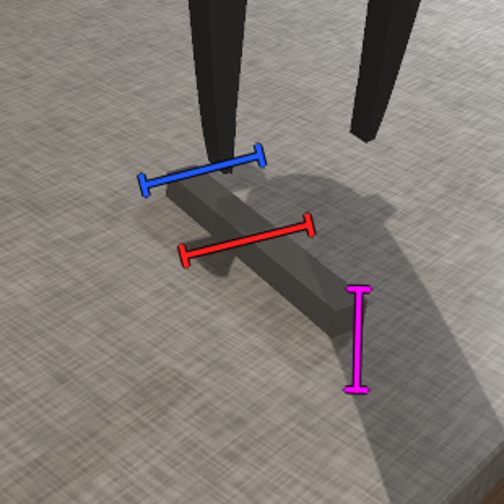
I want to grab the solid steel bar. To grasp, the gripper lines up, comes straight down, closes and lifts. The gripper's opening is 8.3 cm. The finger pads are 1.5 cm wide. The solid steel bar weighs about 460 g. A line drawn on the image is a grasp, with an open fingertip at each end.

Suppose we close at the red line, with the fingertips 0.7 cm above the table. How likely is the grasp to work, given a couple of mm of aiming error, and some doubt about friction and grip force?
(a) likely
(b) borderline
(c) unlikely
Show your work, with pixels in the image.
Open fingertips: (183, 255) and (309, 224)
Way in: clear.
The fingers overlap it by 1.1 cm from their tips.
Width at the pads: 2.1 cm
Once gripped, the pads press on it head-on.
Weight: about 460 g
Center of mass: (256, 242), 0.7 cm horizontally from the middle of where it's gripped
The pads can hold that.
Answer: a
